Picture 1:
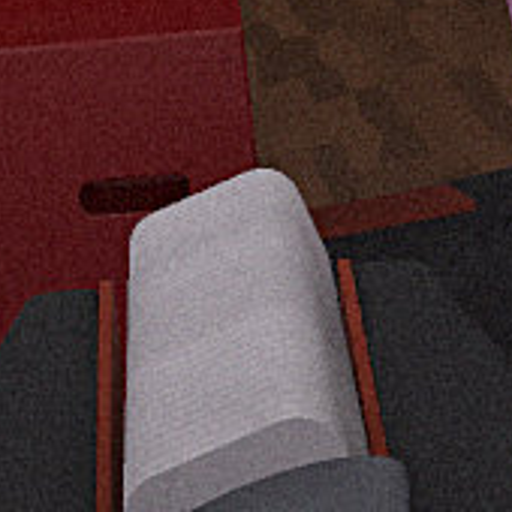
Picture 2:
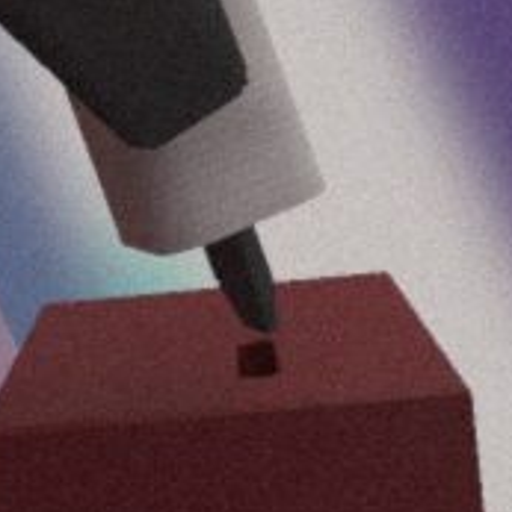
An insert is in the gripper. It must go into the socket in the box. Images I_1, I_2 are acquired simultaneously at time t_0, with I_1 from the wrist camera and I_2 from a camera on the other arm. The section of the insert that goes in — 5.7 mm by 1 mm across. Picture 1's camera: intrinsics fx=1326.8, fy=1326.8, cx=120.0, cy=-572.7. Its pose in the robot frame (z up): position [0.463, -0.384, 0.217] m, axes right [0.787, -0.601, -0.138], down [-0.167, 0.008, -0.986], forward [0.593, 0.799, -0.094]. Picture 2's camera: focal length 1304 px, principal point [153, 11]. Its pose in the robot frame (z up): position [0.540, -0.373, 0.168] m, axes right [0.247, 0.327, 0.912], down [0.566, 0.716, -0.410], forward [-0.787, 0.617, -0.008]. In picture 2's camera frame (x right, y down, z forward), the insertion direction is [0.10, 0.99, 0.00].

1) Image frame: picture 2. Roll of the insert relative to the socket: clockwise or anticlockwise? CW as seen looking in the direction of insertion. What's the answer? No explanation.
Anticlockwise
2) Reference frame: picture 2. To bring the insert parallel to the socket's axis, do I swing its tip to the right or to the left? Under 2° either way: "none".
Left
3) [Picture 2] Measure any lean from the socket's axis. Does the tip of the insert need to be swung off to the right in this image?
No.
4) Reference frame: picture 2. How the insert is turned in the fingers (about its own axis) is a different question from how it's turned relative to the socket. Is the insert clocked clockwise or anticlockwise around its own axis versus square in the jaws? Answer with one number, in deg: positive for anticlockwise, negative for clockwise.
19
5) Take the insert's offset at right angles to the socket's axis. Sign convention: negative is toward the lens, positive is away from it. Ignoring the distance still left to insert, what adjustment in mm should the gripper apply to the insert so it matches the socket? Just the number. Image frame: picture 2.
5
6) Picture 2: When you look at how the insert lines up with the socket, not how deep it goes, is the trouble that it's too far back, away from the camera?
No
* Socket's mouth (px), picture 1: [135, 195]
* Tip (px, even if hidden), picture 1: [224, 199]
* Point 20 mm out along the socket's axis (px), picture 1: [114, 354]
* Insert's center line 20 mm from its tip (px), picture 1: [251, 493]
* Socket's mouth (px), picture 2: [256, 357]
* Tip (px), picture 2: [260, 326]
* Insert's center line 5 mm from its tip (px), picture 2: [220, 218]
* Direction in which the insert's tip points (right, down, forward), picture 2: [0.35, 0.94, 0.00]
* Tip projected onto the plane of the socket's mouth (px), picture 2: [267, 389]
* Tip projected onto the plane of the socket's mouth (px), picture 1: [223, 182]
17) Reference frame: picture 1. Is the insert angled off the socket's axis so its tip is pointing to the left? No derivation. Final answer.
Yes
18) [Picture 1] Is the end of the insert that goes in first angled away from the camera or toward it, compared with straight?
toward
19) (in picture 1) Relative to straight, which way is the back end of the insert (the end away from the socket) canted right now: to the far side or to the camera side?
Far side
